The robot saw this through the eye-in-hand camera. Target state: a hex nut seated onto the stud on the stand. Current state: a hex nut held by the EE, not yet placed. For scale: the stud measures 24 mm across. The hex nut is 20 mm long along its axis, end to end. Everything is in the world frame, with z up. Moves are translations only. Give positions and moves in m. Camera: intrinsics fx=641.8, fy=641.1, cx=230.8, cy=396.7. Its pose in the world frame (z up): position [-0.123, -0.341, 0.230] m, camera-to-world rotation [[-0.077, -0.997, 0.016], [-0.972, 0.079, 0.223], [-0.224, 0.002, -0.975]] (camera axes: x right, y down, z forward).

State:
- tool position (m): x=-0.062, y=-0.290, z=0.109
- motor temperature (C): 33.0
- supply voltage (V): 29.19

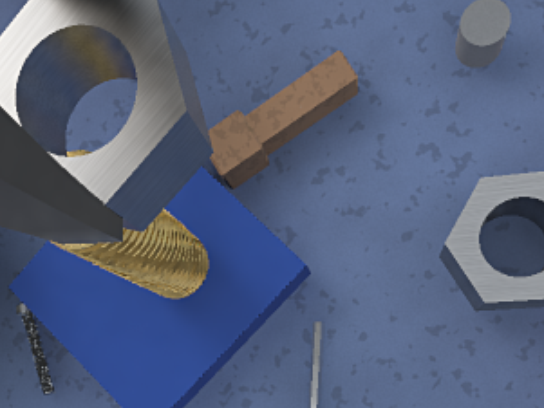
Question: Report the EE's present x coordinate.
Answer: -0.062 m
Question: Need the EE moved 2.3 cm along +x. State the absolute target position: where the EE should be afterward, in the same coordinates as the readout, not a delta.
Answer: x=-0.039, y=-0.290, z=0.109
